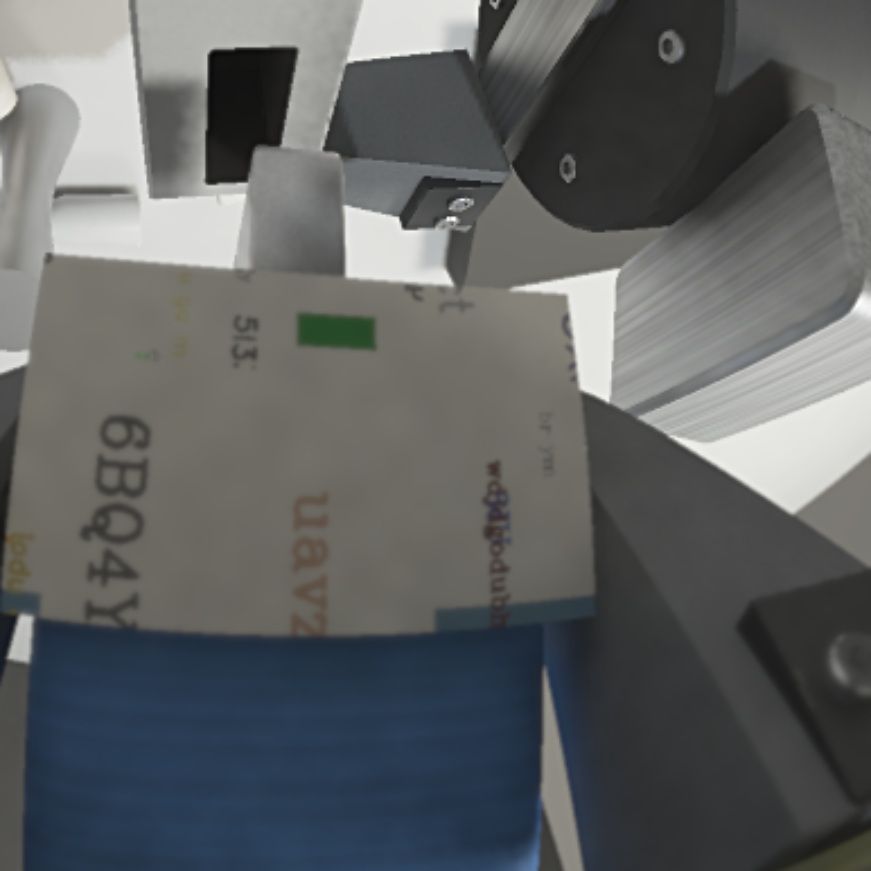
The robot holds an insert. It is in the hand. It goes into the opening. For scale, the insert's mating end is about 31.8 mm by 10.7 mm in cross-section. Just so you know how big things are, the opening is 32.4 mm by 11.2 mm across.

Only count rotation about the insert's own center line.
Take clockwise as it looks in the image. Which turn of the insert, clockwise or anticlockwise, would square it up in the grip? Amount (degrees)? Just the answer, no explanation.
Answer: anticlockwise, 8°
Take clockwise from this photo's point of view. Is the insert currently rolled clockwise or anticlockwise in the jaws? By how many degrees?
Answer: clockwise, 8°
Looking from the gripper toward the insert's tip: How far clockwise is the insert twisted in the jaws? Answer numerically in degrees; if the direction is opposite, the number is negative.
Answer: +8
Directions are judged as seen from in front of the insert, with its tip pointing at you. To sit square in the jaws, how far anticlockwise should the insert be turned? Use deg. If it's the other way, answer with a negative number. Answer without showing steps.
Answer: -8
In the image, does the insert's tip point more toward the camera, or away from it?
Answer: away
